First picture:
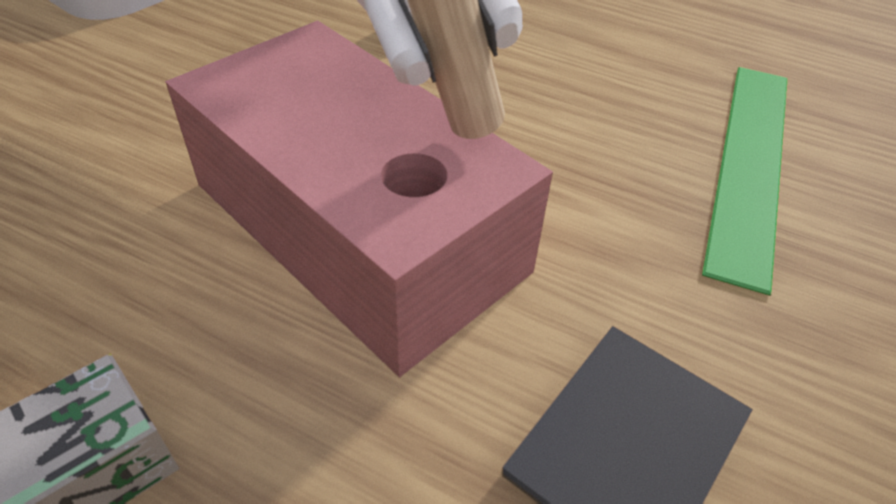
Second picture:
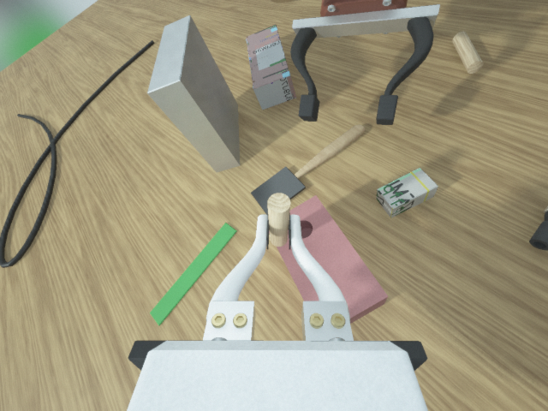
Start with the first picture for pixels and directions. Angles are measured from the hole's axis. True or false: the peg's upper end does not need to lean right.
false

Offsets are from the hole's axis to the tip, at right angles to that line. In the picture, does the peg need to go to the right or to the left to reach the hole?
It needs to go to the left.

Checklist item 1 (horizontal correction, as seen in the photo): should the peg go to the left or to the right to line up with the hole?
Left

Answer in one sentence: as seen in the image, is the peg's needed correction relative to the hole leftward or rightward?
Its needed correction is leftward.

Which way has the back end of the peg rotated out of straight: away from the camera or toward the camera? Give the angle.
Toward the camera, 6°

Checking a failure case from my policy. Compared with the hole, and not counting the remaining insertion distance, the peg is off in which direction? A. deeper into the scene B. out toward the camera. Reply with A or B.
A

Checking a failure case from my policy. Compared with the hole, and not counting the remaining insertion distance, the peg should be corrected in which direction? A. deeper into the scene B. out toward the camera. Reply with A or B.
B
